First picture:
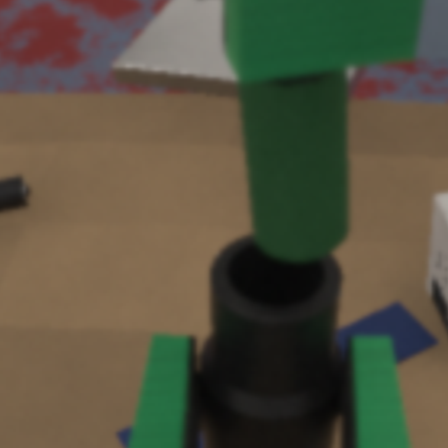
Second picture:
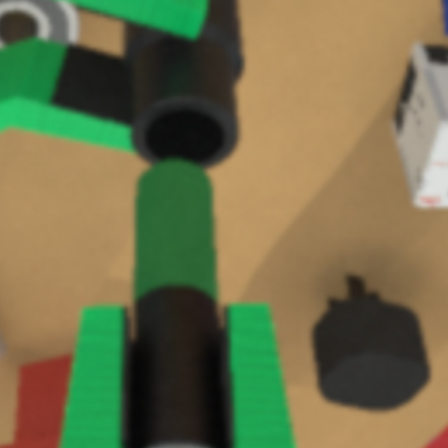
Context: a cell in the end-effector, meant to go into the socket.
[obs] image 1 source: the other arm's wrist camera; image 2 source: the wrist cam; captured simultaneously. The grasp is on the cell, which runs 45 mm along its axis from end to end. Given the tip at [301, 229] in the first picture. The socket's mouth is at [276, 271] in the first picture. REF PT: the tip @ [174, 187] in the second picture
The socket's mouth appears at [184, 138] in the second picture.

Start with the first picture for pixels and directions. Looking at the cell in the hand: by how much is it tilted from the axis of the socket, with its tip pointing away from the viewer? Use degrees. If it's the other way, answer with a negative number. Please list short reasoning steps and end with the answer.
If it were straight, the cell would be seen about 50° from end-on
It's seen about 48° from end-on
Its back end leans 50 - 48 = 2° toward the viewer, so its tip points away from the viewer
=> 2
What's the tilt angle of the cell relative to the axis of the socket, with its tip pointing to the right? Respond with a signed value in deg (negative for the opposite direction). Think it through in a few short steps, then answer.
Tip at [301, 229]
10 mm back along its center line: [296, 156]
If it were straight, that would be at [305, 154]
The difference has a component of 9.0 px to the left
At about 9.9 px/mm, that's 9.0 / 9.9 = 0.9 mm
Its back end leans asin(0.9 / 10) = 5° that way, so its tip points to the right
=> 5
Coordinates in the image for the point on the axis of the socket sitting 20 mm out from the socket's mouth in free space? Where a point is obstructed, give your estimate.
[282, 125]
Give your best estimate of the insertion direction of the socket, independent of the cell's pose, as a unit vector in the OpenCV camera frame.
[-0.02, 0.71, 0.70]
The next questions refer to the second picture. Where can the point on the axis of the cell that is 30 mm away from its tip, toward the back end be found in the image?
[176, 365]
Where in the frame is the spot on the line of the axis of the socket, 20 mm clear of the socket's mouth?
[187, 252]
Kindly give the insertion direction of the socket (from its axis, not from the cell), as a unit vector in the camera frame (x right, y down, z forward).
[-0.01, -0.81, 0.59]
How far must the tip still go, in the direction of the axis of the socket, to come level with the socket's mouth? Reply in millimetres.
7.2 mm
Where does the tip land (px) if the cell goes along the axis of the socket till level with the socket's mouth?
[173, 148]
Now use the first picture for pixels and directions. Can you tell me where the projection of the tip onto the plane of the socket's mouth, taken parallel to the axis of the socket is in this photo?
[297, 278]
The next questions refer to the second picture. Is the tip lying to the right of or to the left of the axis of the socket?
left
